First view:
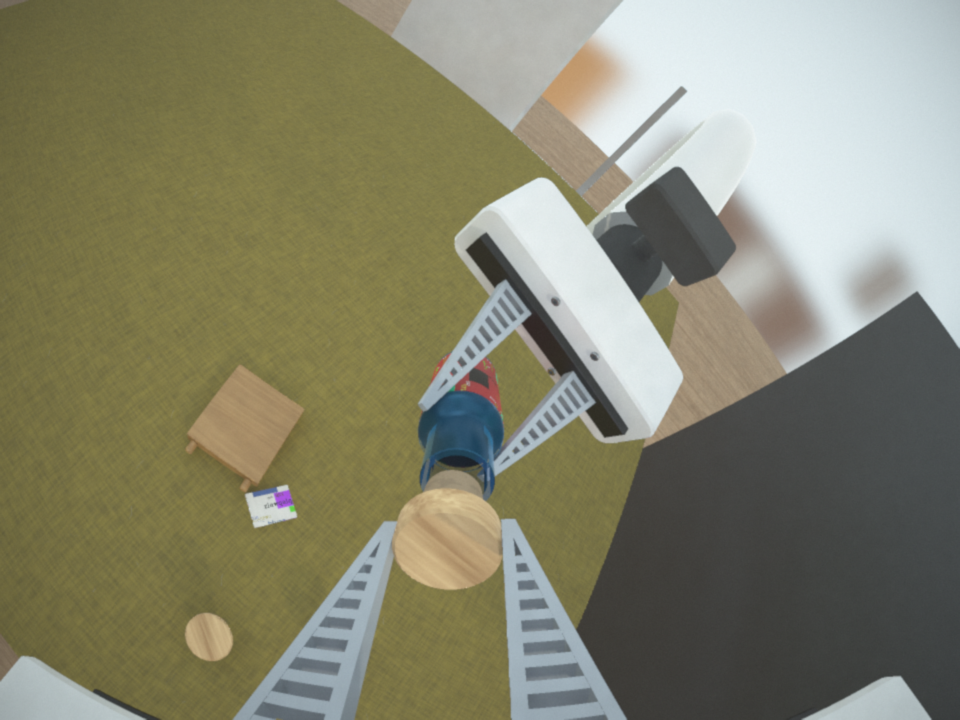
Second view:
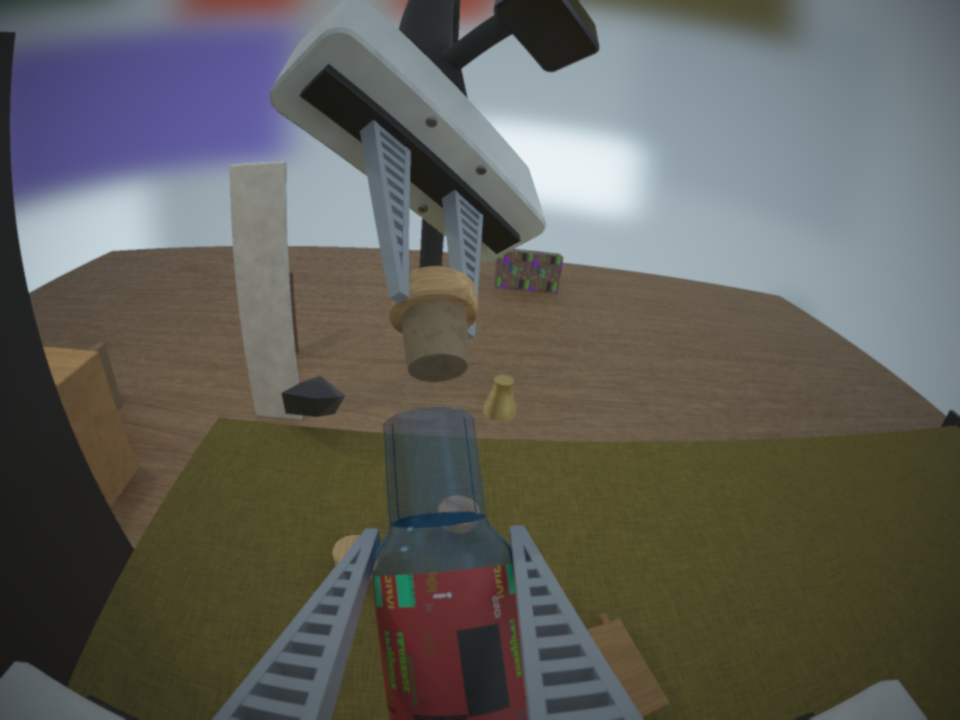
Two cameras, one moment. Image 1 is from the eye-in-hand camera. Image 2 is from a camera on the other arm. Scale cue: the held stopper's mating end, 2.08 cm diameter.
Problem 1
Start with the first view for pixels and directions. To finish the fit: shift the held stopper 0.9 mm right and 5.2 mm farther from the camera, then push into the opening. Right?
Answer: Yes. It's already straight, so go ahead.
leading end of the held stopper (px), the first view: (453, 494)
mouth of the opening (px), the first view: (457, 481)
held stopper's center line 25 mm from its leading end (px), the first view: (447, 544)
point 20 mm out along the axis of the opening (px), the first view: (454, 514)
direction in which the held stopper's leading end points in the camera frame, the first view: [0.01, -0.27, 0.96]
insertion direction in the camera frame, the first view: [-0.01, -0.27, 0.96]
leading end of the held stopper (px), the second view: (437, 368)
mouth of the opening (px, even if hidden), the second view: (428, 423)
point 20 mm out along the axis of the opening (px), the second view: (424, 363)
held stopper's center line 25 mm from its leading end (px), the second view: (433, 301)
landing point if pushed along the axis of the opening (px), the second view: (442, 418)
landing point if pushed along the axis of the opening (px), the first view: (455, 469)
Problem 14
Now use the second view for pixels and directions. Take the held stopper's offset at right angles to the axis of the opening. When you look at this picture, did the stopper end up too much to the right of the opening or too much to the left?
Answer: right
